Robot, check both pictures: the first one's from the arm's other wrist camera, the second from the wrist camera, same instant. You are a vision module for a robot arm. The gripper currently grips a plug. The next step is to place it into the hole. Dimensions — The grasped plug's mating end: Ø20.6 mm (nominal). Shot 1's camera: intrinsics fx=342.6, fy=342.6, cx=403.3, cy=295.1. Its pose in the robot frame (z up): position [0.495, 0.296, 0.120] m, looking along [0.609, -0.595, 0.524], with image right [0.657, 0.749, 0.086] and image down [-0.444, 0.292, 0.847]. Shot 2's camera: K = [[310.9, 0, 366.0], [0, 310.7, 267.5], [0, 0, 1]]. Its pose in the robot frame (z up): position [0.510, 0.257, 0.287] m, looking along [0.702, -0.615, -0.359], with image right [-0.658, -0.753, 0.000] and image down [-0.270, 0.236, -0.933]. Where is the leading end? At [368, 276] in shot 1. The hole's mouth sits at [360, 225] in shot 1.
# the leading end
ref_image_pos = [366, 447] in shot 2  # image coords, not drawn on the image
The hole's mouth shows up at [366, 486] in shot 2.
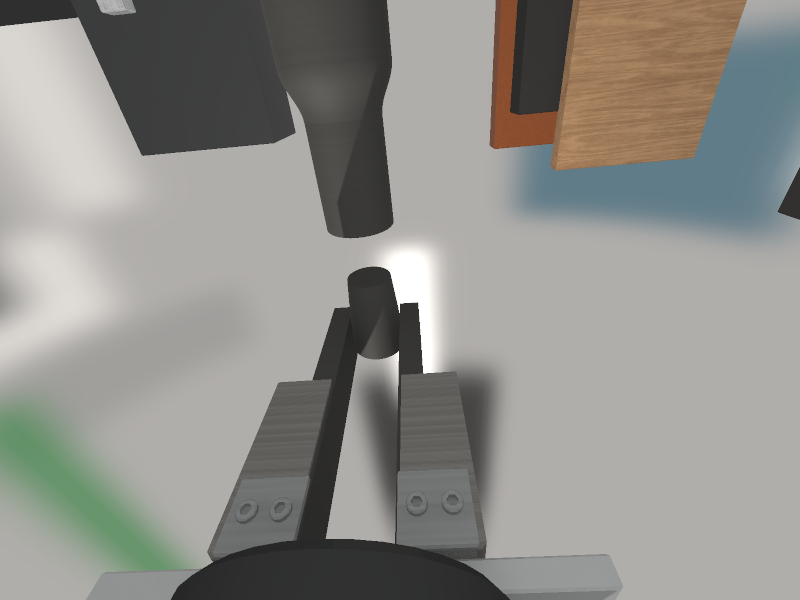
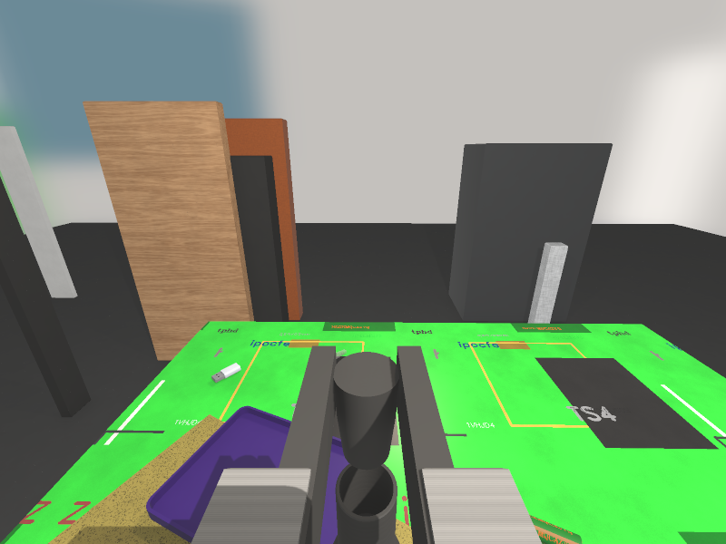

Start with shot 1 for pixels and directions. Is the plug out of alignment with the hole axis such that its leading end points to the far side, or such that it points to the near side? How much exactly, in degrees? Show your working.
Leading end at [368, 276]
30 mm back along its center line: [378, 335]
If it were straight, that would be at [378, 335]
The difference has a component of 0.0 px to the far side
At about 1.39 px/mm, that's 0.0 / 1.39 = 0.0 mm
Its back end leans asin(0.0 / 30) = 0° that way
Final answer: 0°
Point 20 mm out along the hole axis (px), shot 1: [368, 273]
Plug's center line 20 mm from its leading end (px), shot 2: [366, 405]
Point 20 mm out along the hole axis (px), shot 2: [366, 449]
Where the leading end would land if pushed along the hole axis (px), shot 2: [366, 486]
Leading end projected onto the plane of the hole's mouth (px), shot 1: [360, 225]
